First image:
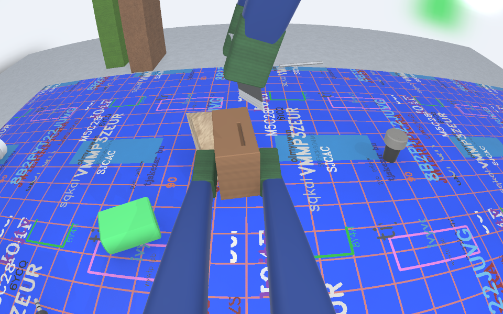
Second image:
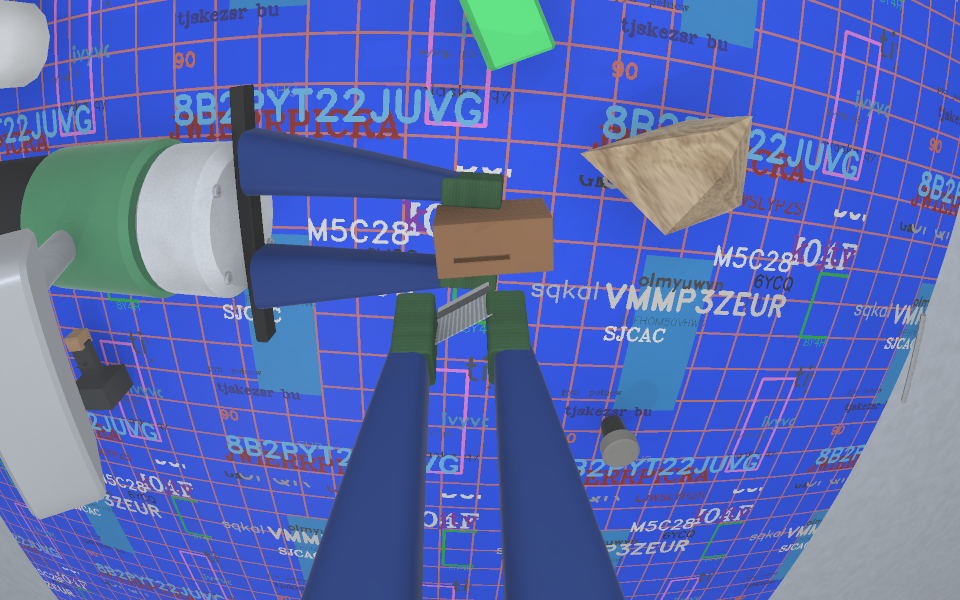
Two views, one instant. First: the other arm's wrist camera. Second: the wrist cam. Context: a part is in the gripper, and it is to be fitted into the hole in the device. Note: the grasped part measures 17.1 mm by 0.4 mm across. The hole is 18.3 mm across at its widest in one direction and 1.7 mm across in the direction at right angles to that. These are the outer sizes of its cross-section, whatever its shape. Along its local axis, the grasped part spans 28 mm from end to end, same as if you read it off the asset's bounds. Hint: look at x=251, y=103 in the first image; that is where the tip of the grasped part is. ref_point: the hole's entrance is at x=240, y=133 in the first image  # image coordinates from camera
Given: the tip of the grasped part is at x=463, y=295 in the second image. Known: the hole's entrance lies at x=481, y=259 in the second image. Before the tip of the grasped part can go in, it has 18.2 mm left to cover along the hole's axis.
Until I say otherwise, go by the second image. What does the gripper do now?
Tilt the part's back end 7 degrees further from the camera, pivoting on its tip. Roll it 25 degrees clockwise, as seen from its back end. Move the part 5.7 mm to the right and 4.7 mm nearer to the camera. Then guide it straight in.

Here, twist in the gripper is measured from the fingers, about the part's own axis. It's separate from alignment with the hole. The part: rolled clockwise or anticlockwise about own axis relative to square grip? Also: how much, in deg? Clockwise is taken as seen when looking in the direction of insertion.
28 degrees anticlockwise

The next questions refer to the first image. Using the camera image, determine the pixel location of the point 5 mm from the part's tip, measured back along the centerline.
x=249, y=92

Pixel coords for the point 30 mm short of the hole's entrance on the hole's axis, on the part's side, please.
x=237, y=71

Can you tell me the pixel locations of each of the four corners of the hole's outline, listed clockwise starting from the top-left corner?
x=236, y=122, x=240, y=122, x=245, y=145, x=241, y=145

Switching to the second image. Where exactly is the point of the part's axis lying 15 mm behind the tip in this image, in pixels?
x=462, y=312

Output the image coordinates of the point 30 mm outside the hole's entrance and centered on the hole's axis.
x=483, y=298

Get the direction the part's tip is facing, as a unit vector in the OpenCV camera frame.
[-0.02, -0.32, 0.95]

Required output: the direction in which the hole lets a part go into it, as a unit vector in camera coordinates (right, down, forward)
[-0.01, -0.43, 0.90]

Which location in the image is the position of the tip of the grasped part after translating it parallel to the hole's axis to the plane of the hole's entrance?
x=464, y=272

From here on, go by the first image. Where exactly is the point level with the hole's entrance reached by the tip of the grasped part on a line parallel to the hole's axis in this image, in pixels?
x=252, y=140
